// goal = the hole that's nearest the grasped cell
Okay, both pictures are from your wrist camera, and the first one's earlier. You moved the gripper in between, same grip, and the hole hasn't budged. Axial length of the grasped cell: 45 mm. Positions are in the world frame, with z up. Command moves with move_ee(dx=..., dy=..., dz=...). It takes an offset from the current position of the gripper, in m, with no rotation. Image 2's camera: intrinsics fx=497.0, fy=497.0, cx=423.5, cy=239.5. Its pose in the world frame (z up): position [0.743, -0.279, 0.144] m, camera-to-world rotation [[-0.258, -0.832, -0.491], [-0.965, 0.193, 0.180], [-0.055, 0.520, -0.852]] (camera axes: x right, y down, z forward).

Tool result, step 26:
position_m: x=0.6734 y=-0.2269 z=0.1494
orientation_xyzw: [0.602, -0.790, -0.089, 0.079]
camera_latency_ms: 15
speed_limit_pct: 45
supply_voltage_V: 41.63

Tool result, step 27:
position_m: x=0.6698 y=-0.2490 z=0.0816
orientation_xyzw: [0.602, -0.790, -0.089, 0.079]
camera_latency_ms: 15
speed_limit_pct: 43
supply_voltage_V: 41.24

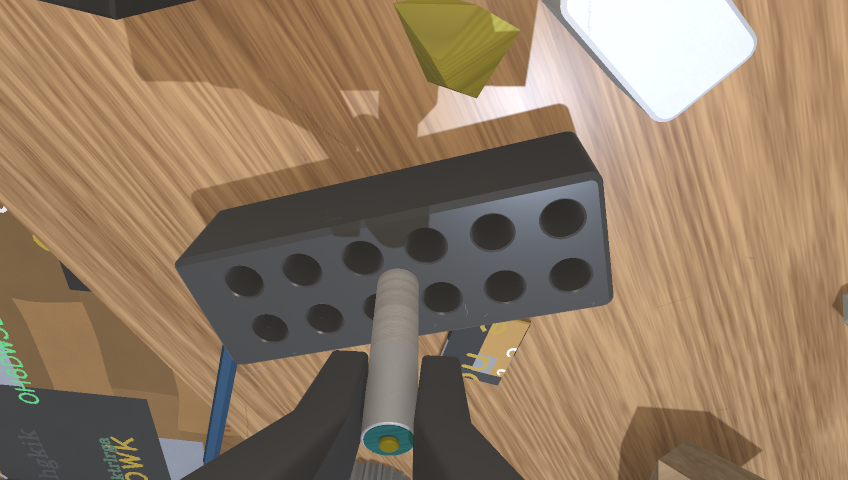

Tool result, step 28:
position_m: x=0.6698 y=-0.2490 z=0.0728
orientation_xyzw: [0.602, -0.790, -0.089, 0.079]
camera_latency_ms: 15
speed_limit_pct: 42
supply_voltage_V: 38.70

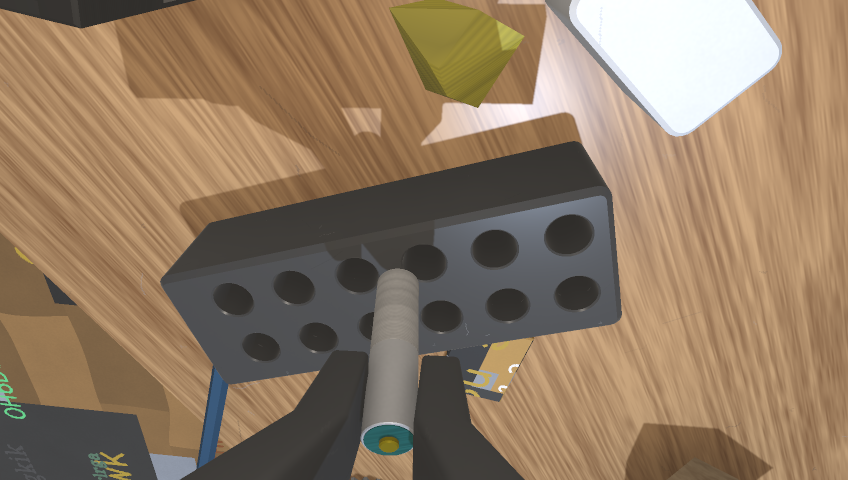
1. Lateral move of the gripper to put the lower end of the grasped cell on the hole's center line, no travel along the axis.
move_ee(dx=-0.0014, dy=-0.0060, dz=0.0000)
